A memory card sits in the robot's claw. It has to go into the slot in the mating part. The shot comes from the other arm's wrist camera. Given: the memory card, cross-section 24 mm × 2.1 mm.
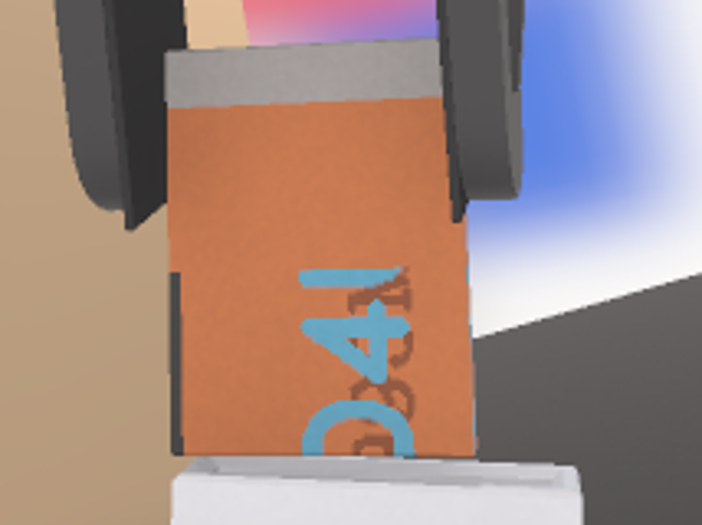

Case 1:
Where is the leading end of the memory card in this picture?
(322, 453)
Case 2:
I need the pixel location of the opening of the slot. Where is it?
(380, 469)
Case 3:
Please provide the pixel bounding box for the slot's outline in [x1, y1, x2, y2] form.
[205, 455, 553, 484]
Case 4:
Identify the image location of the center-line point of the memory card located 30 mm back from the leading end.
(311, 68)
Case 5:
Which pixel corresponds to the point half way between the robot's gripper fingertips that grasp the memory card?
(313, 196)
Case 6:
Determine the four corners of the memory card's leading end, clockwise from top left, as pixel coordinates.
(170, 456), (179, 450), (477, 451), (474, 458)
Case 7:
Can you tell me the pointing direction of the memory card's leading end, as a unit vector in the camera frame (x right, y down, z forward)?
[0.04, 0.99, -0.14]
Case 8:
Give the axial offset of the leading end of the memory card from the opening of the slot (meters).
0.0007 m
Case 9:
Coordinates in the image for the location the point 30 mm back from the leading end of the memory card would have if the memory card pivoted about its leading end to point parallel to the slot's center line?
(329, 68)
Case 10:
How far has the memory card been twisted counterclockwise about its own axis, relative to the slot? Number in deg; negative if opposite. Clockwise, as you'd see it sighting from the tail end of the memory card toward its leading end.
-4
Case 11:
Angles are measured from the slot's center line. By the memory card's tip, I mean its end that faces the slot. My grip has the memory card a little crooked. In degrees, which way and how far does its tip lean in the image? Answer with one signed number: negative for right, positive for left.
-3°
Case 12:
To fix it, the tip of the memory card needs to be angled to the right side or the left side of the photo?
It needs to be angled to the left side.
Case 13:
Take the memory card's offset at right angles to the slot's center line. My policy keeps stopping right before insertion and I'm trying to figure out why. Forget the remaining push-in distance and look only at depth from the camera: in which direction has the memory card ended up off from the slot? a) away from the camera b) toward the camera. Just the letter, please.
a
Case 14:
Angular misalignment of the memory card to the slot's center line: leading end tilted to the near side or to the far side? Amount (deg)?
Near side, 1 deg
